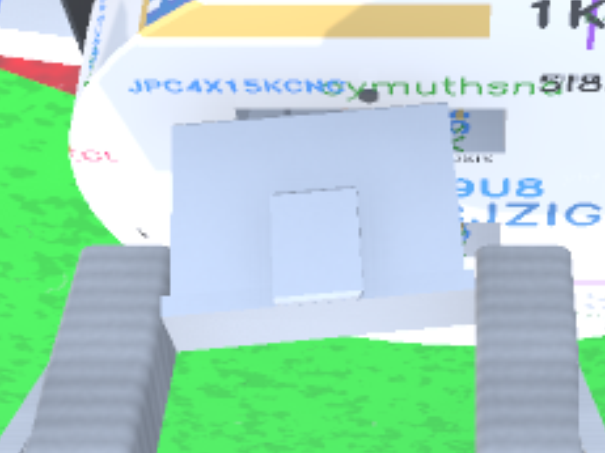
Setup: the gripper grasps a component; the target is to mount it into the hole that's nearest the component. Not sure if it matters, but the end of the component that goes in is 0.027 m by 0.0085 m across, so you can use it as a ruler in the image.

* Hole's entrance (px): (372, 131)
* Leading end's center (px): (314, 132)
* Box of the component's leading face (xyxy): [171, 100, 448, 162]
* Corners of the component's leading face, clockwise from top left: (171, 123), (447, 100), (448, 140), (185, 162)
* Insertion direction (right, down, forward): [0.00, -0.82, 0.57]
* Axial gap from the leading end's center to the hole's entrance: 0.3 cm
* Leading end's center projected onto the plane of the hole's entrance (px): (315, 107)
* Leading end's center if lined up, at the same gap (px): (371, 155)
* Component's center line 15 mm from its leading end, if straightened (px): (304, 269)
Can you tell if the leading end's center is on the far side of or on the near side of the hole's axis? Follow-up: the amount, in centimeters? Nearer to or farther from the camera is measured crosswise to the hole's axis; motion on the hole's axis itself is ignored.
Near side, 0.4 cm
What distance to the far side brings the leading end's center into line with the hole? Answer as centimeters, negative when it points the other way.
0.4
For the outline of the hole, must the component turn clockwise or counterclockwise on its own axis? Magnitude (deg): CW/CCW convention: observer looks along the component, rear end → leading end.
0°
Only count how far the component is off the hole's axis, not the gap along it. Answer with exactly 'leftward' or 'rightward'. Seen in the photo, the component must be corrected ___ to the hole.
rightward
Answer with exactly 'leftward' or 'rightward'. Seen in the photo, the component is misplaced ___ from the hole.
leftward
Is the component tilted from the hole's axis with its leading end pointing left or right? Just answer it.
Left
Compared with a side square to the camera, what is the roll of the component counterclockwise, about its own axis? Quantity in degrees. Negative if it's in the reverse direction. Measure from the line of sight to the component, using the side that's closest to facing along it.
4
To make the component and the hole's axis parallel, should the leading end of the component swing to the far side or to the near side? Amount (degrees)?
Far side, 2°
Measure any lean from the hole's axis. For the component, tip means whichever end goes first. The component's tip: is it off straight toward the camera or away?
Toward, by 2°.
